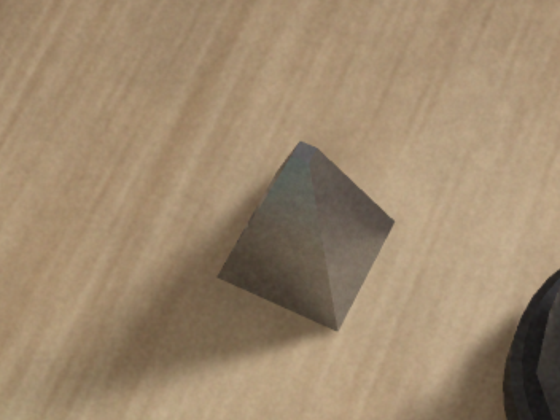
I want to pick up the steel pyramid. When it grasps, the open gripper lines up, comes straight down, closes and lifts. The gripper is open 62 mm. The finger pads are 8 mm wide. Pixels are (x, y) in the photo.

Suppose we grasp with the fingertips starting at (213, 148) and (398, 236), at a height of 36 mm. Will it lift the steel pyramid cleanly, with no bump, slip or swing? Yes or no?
Yes
